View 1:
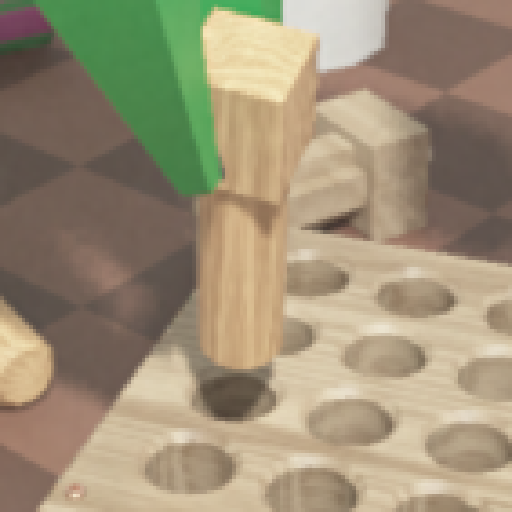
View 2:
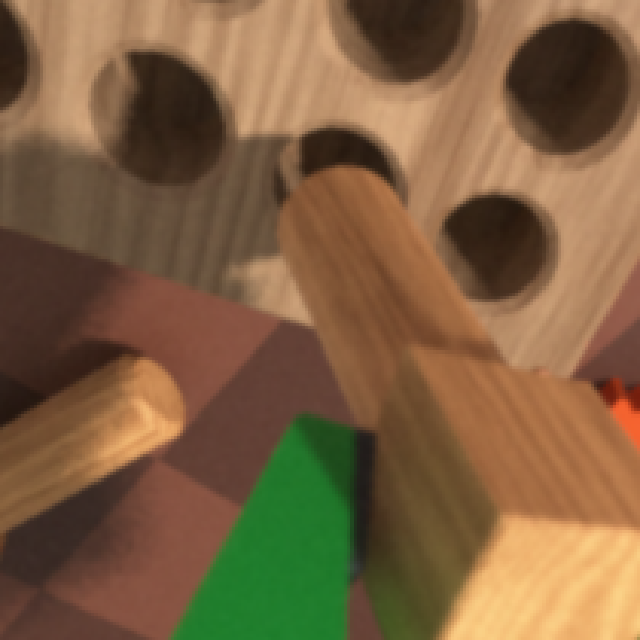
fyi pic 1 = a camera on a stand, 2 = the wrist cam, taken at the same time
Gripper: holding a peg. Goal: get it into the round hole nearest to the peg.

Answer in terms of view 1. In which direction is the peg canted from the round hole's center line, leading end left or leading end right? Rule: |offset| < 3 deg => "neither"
neither
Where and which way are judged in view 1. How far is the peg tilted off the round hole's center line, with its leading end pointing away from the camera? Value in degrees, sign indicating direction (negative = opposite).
14
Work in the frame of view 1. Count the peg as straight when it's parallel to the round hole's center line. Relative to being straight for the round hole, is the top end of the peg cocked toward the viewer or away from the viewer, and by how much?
Toward the viewer, 14°
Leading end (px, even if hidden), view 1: [240, 343]
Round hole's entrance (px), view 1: [234, 391]
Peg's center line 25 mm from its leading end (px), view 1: [242, 258]
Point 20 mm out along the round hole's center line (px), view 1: [233, 311]
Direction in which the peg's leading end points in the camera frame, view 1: [-0.01, 0.76, 0.65]
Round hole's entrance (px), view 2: [335, 195]
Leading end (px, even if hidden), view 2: [339, 225]
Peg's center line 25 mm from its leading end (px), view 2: [389, 317]
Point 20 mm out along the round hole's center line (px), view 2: [335, 263]
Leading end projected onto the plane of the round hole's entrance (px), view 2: [339, 185]
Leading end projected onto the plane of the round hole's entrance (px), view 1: [241, 393]
